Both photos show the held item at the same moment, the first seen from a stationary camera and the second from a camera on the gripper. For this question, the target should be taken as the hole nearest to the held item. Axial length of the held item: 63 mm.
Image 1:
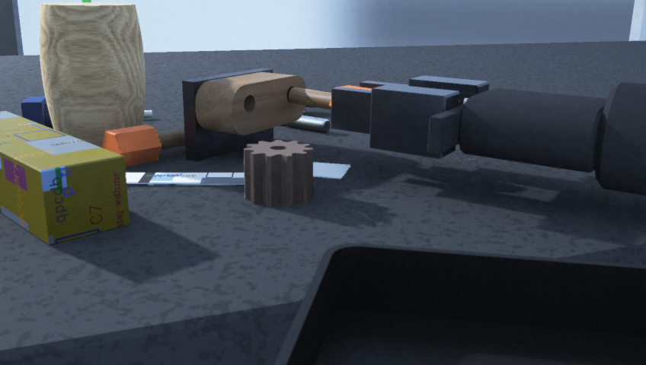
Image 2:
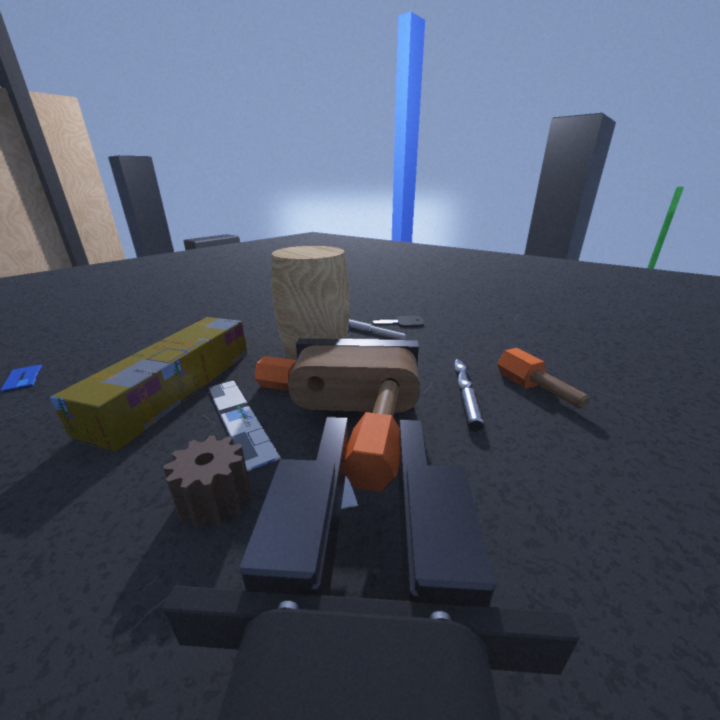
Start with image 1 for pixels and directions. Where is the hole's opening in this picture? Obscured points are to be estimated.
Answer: (291, 94)
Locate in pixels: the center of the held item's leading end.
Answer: (292, 94)
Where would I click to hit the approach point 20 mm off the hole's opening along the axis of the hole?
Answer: (319, 98)
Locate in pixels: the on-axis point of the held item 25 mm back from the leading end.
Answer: (324, 100)
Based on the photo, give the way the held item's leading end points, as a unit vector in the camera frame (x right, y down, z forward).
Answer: [-0.75, -0.21, 0.63]
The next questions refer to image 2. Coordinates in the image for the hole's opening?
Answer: (390, 386)
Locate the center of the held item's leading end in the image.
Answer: (390, 386)
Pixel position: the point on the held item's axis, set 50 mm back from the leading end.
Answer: (373, 449)
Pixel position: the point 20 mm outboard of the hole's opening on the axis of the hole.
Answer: (390, 407)
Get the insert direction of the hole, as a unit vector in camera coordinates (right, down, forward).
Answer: [0.07, -0.46, 0.88]
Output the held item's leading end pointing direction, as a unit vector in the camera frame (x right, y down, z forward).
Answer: [0.21, -0.46, 0.86]
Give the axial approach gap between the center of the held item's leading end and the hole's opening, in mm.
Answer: 1 mm
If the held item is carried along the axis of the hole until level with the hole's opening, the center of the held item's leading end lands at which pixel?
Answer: (390, 386)
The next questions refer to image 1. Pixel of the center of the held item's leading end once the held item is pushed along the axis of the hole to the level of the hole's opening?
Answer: (291, 94)
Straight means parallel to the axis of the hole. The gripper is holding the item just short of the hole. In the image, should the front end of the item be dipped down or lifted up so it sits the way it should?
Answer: down
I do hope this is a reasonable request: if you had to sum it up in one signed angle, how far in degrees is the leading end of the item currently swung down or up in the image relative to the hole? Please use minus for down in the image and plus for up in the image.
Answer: +2.0°
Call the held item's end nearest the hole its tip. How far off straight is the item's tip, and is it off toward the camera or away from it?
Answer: 8.1°, away from the camera
